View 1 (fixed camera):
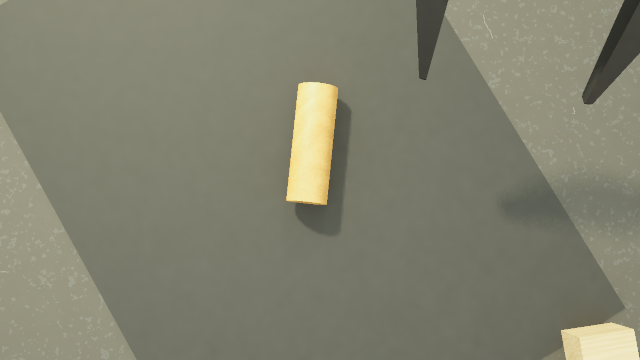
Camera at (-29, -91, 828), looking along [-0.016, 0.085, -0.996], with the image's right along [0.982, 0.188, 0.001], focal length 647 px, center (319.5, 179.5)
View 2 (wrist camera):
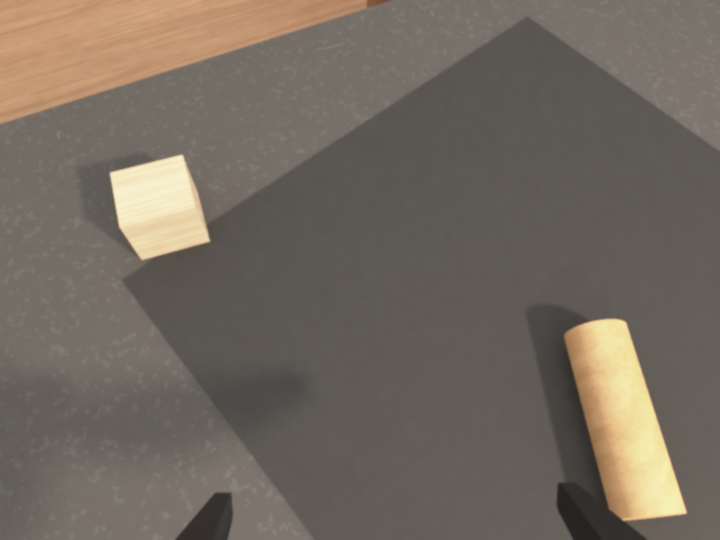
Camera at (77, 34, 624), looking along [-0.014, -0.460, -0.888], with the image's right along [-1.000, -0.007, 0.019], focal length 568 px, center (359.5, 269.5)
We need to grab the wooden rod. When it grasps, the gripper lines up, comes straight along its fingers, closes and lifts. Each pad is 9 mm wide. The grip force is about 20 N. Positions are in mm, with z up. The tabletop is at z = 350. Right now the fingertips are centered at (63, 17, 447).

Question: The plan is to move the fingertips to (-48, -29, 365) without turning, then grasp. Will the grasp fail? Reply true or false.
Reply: false

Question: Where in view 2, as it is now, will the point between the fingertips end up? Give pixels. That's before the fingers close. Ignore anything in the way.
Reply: (622, 411)

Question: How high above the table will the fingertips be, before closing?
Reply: 15 mm

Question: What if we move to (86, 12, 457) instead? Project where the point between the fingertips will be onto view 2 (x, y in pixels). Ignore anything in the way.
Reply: (315, 476)

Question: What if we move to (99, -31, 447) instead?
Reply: (283, 341)

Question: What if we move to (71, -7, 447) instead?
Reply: (367, 416)

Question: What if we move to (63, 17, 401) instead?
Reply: (386, 511)

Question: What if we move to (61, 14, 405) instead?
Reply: (392, 501)

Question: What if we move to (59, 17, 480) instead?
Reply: (422, 484)
